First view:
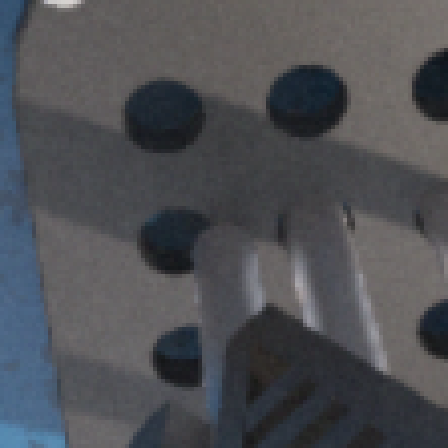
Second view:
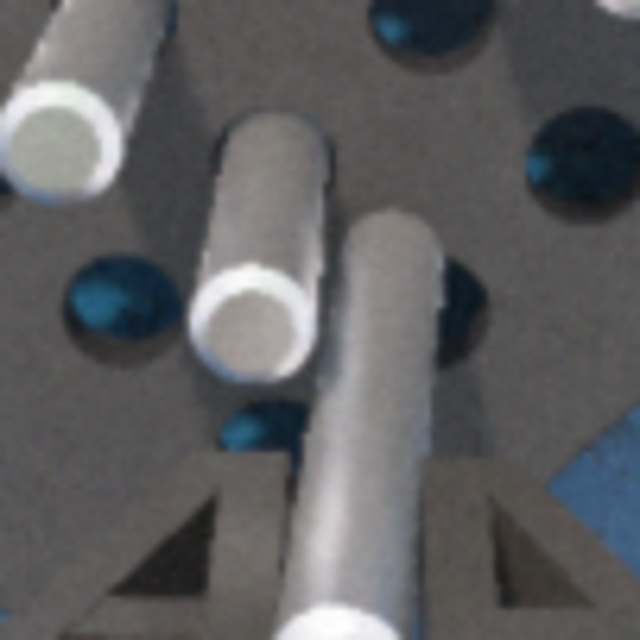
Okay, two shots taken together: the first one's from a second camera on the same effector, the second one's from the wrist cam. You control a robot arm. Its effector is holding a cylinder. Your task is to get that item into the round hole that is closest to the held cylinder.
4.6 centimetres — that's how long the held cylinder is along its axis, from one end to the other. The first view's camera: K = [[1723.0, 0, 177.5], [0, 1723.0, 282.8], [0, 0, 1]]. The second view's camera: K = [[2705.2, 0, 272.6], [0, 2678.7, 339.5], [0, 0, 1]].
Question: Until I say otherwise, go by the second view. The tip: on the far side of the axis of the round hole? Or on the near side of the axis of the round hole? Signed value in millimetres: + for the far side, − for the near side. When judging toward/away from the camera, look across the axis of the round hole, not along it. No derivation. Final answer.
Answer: -3.6
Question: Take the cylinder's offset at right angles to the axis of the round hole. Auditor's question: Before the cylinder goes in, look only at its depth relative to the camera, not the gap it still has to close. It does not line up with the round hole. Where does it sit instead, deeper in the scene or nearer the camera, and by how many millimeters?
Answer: Nearer the camera, 3.6 mm
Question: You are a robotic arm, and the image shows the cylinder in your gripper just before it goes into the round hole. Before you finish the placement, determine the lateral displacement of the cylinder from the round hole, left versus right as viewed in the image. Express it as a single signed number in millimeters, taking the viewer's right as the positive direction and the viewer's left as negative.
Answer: -1.9 mm
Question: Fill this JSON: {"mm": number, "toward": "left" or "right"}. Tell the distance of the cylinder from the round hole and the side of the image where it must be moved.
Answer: {"mm": 1.9, "toward": "right"}
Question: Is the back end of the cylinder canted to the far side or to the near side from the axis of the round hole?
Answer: Far side
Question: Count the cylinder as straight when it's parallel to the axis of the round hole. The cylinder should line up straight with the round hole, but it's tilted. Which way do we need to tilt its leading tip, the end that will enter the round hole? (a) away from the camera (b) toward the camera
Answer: a
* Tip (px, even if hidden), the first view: (224, 249)
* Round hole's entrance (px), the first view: (177, 242)
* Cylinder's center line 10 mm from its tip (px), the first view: (231, 302)
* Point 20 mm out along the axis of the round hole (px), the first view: (191, 371)
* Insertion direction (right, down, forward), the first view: [-0.05, -0.51, 0.86]
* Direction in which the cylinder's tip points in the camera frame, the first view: [-0.03, -0.44, 0.90]
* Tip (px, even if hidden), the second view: (392, 253)
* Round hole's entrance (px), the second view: (429, 313)
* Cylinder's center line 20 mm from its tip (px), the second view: (372, 404)
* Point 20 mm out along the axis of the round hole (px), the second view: (436, 444)
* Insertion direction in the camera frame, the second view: [0.04, -0.33, 0.94]
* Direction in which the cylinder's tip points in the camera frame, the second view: [0.09, -0.39, 0.92]
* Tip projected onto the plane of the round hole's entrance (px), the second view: (392, 251)
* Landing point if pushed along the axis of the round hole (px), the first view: (223, 247)
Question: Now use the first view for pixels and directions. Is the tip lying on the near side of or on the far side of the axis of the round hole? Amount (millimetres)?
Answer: Far side, 1.2 mm
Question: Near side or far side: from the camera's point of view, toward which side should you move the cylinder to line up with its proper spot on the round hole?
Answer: Near side
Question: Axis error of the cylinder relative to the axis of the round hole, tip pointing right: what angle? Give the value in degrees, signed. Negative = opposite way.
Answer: 0.6
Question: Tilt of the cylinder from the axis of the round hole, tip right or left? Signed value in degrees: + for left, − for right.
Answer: -0.6
